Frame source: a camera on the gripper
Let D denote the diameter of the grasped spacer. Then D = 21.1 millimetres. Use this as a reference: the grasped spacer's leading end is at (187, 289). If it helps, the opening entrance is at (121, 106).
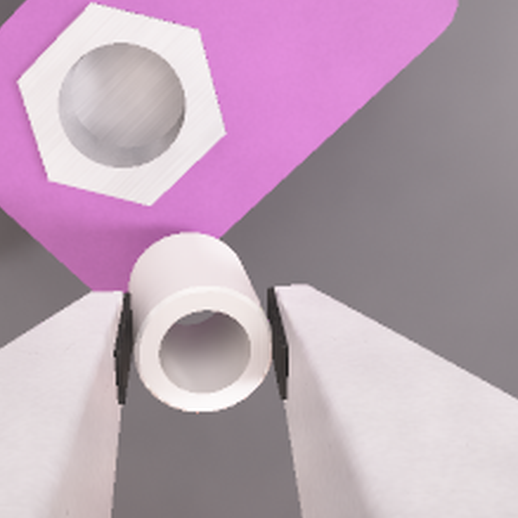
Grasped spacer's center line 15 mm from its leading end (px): (197, 323)
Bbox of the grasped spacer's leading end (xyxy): [129, 233, 246, 342]
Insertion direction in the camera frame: [0.01, -0.39, 0.92]
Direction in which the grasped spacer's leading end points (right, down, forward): [-0.09, -0.38, 0.92]
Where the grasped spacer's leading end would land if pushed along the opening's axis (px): (187, 283)
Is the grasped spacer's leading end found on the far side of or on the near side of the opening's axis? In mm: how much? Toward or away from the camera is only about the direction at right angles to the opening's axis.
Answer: Far side, 30.5 mm
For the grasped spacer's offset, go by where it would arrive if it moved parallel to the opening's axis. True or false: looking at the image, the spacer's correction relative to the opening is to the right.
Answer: False
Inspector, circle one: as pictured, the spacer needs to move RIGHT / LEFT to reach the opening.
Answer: Left
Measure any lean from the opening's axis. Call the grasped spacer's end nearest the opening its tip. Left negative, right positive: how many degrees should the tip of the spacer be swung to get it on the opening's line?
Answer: 6°
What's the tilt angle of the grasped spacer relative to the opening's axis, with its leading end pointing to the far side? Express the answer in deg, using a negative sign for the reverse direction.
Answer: 1
